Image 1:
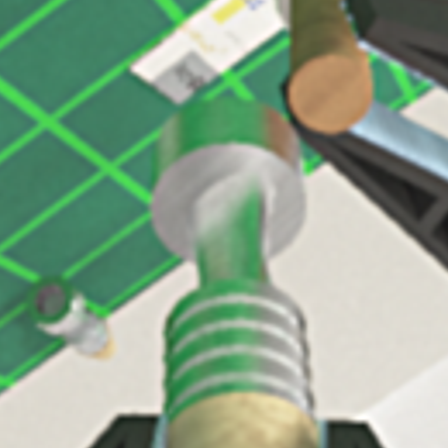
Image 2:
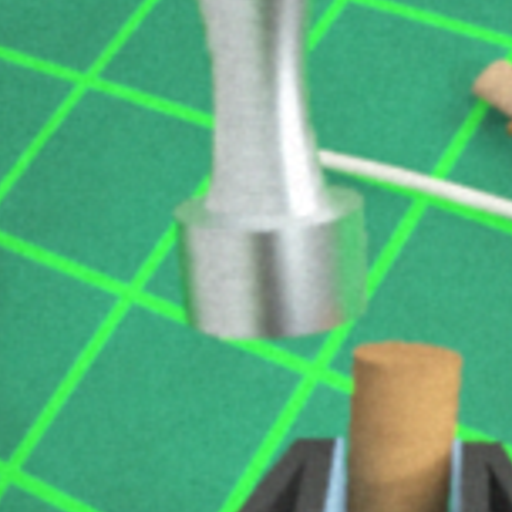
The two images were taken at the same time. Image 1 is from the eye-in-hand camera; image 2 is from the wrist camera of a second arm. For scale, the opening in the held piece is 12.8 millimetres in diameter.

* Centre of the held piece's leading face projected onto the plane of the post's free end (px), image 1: (227,151)
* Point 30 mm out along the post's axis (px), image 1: (337,186)
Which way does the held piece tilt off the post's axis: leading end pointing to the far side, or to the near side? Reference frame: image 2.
Far side
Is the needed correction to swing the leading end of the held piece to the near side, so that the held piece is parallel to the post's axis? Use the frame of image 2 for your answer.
Yes
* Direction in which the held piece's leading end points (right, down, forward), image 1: [-0.03, -0.70, 0.72]
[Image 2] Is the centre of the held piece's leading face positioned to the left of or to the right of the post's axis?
Left
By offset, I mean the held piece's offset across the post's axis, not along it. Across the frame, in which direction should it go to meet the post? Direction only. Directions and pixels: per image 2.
right
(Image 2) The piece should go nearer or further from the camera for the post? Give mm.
Nearer, 8.6 mm.
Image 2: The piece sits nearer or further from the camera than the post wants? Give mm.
Further, 8.6 mm.
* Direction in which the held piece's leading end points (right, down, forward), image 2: [0.04, 0.93, 0.37]
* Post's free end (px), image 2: (407,354)
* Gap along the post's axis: 2.5 mm
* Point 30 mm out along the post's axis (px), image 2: (425,80)
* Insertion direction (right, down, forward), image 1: [0.03, -0.58, 0.82]
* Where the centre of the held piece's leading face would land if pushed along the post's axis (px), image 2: (274,330)
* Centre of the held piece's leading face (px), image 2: (275,309)
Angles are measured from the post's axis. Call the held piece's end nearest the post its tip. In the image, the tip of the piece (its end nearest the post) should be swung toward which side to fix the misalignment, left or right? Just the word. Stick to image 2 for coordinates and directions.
left
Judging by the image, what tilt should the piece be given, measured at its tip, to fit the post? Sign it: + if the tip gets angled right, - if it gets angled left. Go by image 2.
-6°
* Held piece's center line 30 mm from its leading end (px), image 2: (258,50)
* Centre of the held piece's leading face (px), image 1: (226,158)
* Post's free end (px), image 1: (331,94)
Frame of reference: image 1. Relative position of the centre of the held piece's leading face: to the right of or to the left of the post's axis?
Left
